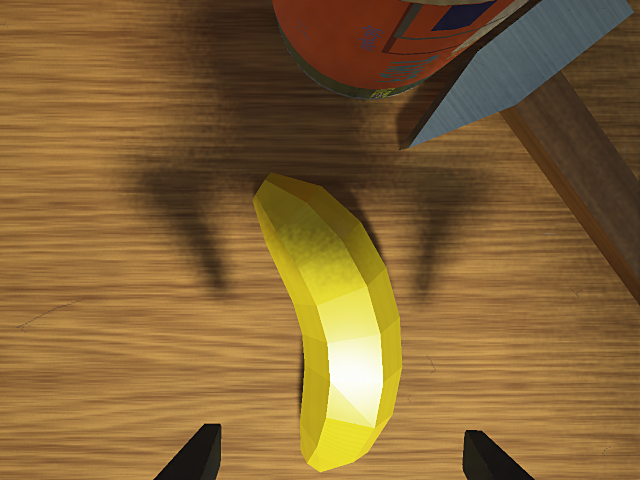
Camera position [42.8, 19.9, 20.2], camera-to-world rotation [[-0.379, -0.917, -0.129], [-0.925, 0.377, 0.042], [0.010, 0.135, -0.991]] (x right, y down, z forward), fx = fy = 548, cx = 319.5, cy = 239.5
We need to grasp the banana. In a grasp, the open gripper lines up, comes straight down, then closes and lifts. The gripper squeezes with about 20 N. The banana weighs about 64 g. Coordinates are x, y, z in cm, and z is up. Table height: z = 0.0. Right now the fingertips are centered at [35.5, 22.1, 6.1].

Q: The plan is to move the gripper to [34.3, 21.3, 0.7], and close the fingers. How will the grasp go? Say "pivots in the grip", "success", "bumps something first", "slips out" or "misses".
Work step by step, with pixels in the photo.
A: Open fingertips: [278, 390] and [455, 394]
Their height above the table: 0.7 cm
Way in: clear.
The fingers overlap it by 2.2 cm from their tips.
Width at the pads: 3.3 cm
Once gripped, the pads press on it head-on.
Weight: about 64 g
Center of mass: [336, 326], 2.8 cm horizontally from the middle of where it's gripped
The pads can hold that.
Answer: success
